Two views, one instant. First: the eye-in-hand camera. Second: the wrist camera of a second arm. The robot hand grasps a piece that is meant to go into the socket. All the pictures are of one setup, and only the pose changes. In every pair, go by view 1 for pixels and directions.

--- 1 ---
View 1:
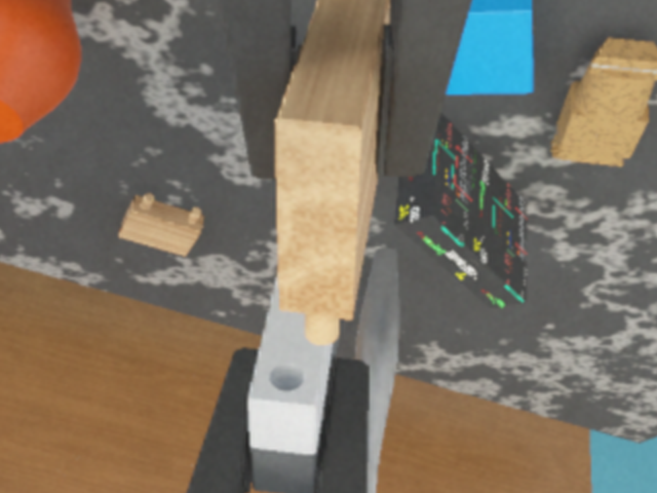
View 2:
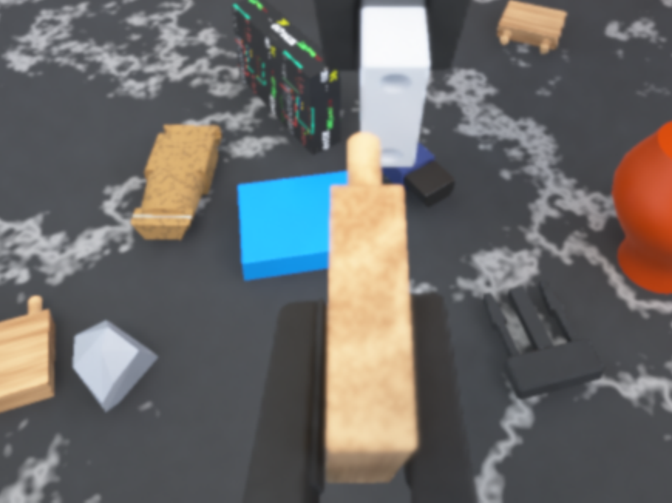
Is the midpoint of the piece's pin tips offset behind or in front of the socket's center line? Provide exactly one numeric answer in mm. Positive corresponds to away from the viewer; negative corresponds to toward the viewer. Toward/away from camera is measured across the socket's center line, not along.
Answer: 0
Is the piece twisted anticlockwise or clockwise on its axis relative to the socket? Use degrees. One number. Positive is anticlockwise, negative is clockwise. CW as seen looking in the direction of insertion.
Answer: -2
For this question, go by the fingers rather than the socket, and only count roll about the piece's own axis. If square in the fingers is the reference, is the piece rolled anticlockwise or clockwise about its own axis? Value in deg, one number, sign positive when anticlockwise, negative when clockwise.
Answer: -11
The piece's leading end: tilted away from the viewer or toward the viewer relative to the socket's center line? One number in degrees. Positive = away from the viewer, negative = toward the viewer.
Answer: 0
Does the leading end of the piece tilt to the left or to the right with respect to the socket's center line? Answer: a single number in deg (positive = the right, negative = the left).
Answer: 0
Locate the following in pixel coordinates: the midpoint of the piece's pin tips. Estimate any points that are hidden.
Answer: (334, 275)
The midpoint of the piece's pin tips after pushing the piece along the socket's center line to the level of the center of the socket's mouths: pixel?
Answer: (332, 318)

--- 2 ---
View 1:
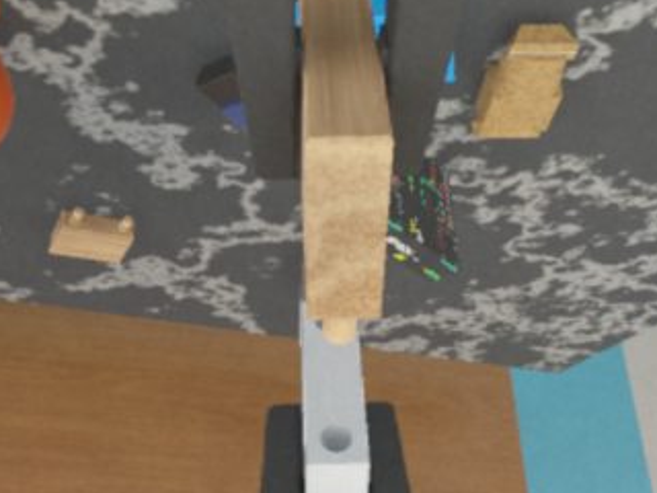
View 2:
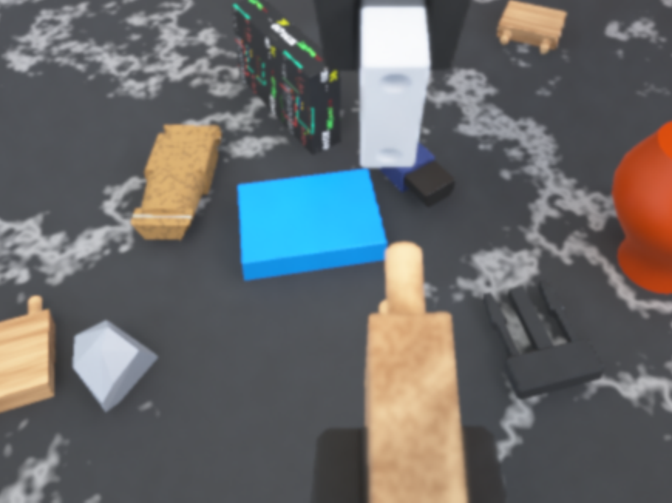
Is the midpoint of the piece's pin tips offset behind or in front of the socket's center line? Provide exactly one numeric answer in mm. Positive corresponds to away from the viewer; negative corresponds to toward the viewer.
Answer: 0
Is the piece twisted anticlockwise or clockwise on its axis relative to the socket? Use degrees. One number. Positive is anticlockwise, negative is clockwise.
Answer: 0
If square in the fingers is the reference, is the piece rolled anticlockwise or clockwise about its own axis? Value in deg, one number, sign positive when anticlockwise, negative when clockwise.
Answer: 0
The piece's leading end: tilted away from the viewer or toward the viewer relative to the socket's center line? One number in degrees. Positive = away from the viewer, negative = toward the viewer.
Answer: 0
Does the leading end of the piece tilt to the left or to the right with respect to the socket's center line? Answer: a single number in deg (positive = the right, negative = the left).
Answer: 0
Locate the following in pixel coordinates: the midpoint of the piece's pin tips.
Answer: (335, 270)
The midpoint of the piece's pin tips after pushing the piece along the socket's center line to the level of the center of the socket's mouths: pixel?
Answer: (332, 375)

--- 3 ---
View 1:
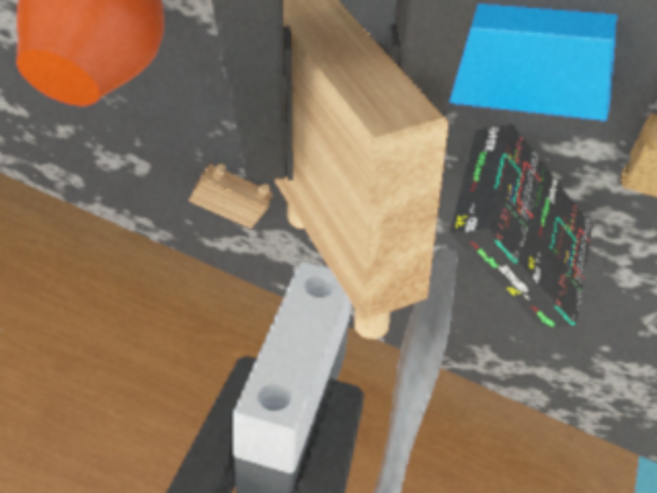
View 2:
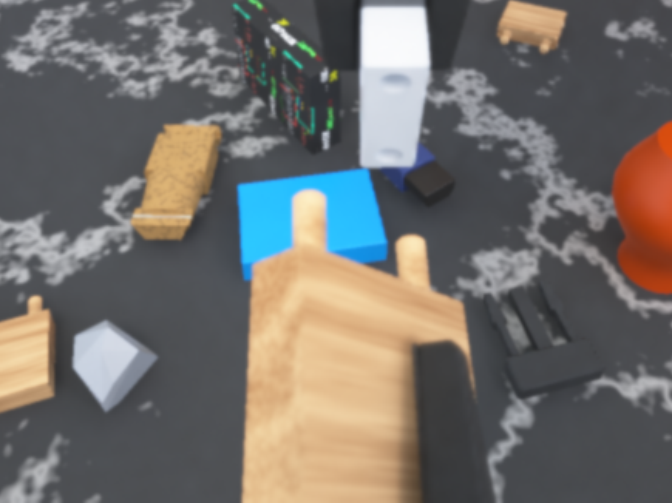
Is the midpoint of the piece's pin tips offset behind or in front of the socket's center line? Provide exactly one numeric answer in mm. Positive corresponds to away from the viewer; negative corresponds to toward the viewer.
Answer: 0
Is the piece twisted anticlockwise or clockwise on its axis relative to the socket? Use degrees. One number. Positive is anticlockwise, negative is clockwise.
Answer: 41
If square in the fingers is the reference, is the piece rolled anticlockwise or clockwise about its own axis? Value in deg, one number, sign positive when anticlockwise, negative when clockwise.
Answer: 22
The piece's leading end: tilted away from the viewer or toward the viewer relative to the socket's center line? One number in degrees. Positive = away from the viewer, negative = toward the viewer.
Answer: 1
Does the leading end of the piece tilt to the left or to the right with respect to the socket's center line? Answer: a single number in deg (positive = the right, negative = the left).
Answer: 2
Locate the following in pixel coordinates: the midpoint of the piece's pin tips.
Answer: (335, 270)
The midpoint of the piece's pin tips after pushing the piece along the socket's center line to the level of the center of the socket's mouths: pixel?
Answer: (329, 341)
